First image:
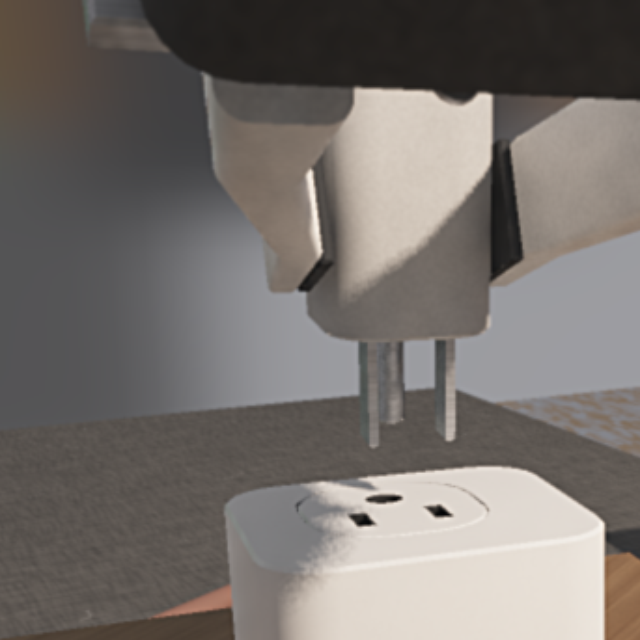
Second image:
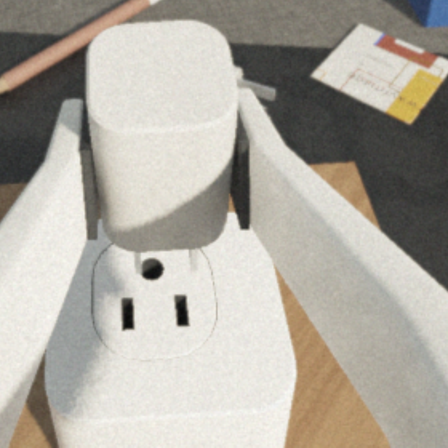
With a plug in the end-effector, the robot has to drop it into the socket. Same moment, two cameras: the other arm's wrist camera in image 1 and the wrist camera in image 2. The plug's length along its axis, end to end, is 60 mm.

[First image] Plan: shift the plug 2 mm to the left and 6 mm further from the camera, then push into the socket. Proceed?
Not yet. That move goes the wrong way. Tilt the plug's rear end 5° further from the camera, pivoting on its lower end. Shift the plug 2 mm to the left and 6 mm nearer to the camera. Then push it straight in.
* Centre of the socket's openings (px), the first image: [392, 507]
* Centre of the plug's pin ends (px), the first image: [399, 429]
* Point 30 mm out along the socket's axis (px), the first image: [385, 330]
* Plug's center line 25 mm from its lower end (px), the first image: [397, 285]
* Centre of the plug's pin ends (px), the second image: [163, 239]
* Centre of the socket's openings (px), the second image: [153, 291]
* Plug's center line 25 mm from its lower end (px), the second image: [162, 179]
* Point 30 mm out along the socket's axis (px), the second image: [149, 213]
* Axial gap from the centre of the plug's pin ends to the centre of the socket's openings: 12 mm
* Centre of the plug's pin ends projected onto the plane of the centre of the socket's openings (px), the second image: [164, 269]
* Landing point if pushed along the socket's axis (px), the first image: [402, 497]
